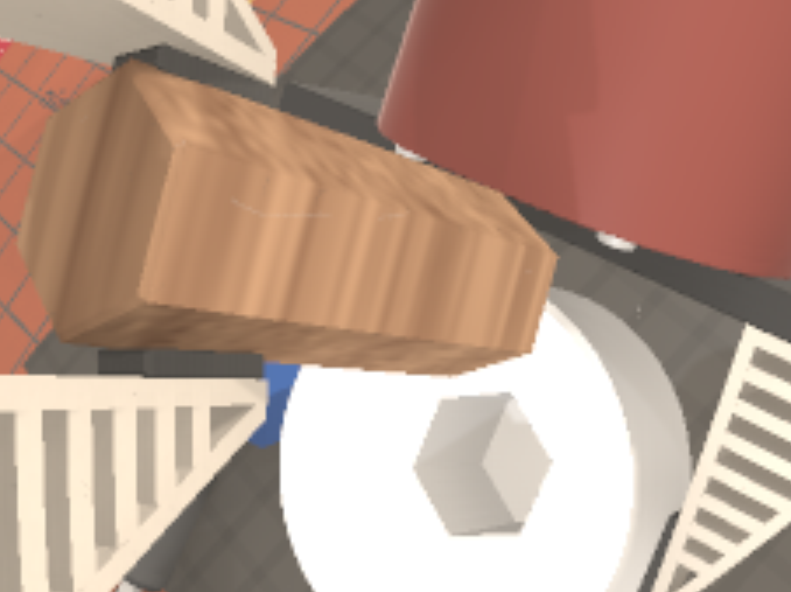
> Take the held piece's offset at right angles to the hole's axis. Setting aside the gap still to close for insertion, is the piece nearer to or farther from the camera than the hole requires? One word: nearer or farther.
nearer

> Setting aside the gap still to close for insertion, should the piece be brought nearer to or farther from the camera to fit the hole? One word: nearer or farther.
farther

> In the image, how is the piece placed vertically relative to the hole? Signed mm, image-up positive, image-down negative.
+23.2 mm

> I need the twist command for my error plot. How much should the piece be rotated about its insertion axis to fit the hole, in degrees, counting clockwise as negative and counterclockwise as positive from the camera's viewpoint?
-9°

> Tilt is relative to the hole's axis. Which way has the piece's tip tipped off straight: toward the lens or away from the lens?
Toward the lens, by 3°.

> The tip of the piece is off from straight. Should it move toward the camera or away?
away
